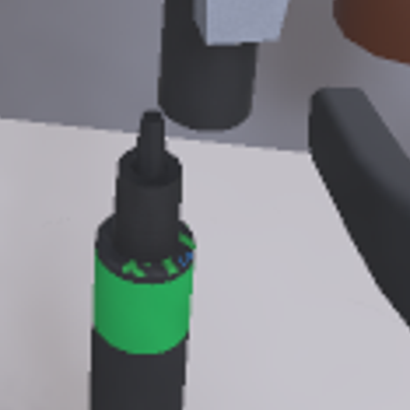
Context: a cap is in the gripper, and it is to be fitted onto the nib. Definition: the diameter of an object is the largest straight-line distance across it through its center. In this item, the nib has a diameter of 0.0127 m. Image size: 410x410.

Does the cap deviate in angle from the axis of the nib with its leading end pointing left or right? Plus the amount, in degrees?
1° left
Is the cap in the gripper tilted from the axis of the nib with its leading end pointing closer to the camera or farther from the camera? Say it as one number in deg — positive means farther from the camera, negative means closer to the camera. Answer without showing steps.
+3
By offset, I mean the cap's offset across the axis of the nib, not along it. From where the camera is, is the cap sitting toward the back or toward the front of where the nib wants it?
back
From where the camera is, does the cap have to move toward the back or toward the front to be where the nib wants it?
front
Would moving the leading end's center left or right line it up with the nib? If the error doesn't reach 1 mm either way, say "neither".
Left
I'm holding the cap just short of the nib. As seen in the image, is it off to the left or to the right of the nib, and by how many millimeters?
To the right, 8.7 mm
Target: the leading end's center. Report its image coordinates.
(204, 102)
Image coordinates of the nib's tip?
(152, 116)
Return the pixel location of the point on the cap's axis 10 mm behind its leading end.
(208, 54)
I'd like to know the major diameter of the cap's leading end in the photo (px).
95
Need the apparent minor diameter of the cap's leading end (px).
59
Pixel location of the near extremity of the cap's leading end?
(203, 132)
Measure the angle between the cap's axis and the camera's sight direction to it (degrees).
53
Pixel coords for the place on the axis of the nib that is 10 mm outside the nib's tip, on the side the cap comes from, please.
(155, 67)
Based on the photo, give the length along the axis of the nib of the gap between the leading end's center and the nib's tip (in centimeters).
0.25
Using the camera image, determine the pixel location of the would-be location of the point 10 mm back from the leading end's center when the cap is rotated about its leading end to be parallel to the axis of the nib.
(207, 53)
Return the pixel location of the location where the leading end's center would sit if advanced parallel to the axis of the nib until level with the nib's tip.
(203, 114)
